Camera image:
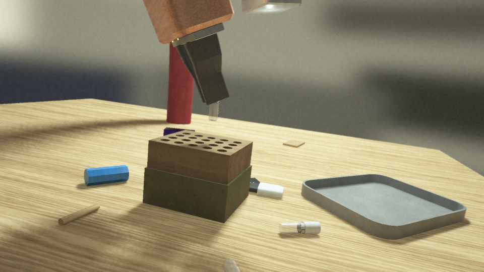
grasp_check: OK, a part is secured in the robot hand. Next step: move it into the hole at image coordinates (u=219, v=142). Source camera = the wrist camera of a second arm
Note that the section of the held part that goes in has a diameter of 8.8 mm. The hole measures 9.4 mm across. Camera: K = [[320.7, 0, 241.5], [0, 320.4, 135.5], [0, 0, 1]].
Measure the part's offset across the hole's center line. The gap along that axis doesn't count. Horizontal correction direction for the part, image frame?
right
